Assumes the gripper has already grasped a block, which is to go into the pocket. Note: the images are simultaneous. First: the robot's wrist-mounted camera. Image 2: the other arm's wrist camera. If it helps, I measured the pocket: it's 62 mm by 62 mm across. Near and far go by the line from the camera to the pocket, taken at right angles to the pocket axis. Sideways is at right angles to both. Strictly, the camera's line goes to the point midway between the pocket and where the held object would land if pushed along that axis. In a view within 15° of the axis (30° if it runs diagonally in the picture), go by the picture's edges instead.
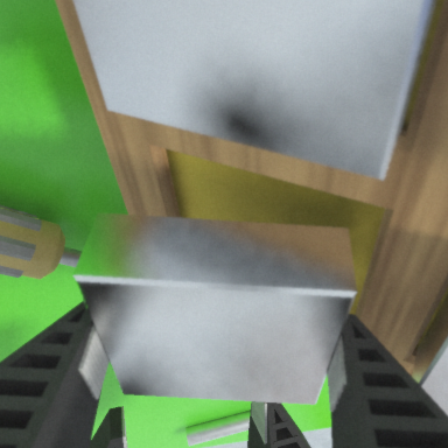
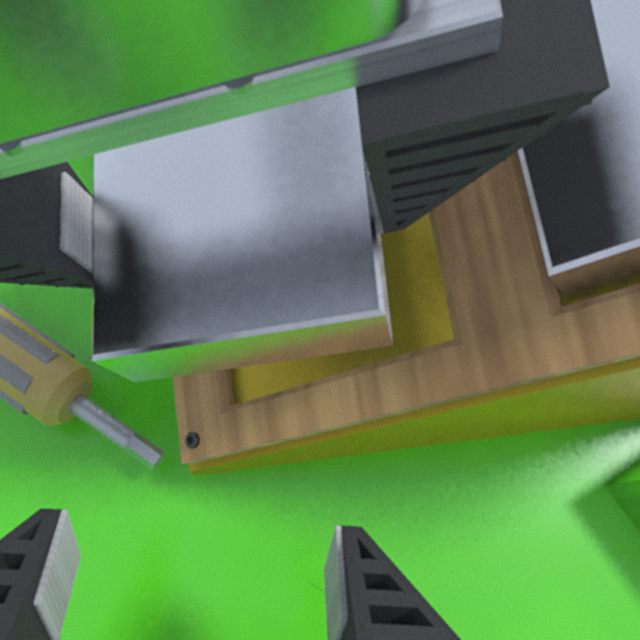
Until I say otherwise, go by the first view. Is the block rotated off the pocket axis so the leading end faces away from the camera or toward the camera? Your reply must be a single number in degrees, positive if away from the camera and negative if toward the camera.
8
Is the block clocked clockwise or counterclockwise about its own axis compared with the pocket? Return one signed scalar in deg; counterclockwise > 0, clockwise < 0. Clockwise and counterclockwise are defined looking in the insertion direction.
-3
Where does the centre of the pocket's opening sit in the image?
(263, 255)
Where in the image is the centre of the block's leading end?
(224, 289)
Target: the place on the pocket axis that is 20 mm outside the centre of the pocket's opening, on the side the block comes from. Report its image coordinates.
(235, 308)
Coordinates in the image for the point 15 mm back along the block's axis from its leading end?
(219, 336)
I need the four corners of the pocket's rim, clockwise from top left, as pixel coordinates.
(156, 151), (383, 213), (348, 338), (187, 281)
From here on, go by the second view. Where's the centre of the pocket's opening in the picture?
(305, 256)
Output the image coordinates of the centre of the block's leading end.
(250, 243)
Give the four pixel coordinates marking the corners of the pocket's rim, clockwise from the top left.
(200, 197), (398, 83), (451, 337), (225, 405)
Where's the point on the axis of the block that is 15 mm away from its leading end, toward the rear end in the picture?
(228, 211)
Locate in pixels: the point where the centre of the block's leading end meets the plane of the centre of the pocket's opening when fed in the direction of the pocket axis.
(287, 263)
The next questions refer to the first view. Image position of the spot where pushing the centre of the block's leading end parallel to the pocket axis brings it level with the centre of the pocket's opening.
(247, 249)
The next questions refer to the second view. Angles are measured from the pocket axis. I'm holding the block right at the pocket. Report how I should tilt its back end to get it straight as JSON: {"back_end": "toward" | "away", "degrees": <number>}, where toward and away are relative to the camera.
{"back_end": "away", "degrees": 14}
